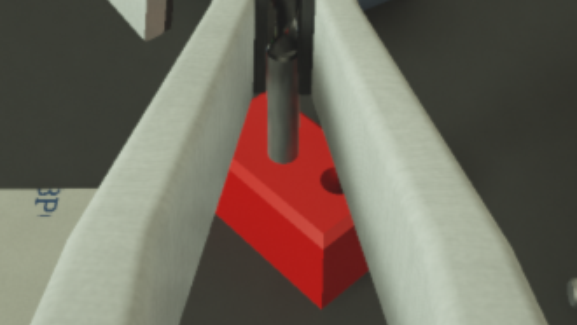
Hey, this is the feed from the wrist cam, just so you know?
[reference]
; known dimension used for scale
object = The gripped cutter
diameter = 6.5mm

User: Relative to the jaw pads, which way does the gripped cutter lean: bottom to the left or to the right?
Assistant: Right
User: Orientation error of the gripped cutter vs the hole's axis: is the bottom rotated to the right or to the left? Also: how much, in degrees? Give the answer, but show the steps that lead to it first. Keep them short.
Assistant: Bottom at (283, 154)
30 mm back along its center line: (283, 46)
If it were straight, that would be at (282, 43)
The difference has a component of 1.6 px to the right
At about 5.29 px/mm, that's 1.6 / 5.29 = 0.3 mm
Its upper end leans asin(0.3 / 30) = 1° that way, so its bottom points to the left
Final answer: Left, 1°
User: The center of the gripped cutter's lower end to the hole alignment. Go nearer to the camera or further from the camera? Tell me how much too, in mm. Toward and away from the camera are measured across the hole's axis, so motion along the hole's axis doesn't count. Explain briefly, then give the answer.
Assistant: Bottom at (283, 154), hole at (338, 180)
Gap along the axis ≈ 14.5 mm
Pushed straight in, it lands at (283, 201)
Its miss has a component of 22.4 px nearer to the camera
Scale that way ≈ 3.54 px/mm
Offset = 22.4 / 3.54 = 6.3 mm
Final answer: Further, 6.3 mm
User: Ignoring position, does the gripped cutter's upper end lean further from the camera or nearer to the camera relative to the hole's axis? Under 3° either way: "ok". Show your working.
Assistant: If it were straight, the gripped cutter would be seen about 43° from end-on
It's seen about 42° from end-on
Its upper end leans 43 - 42 = 1° nearer to the camera, so its bottom points further from the camera
Final answer: ok
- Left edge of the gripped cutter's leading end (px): (270, 153)
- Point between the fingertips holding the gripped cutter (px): (283, 5)
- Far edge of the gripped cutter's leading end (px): (283, 144)
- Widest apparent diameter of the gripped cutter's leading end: 25 px
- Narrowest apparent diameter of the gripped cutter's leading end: 19 px
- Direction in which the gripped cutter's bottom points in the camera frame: [0.02, 0.80, 0.60]
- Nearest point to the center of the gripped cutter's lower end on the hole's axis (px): (340, 133)
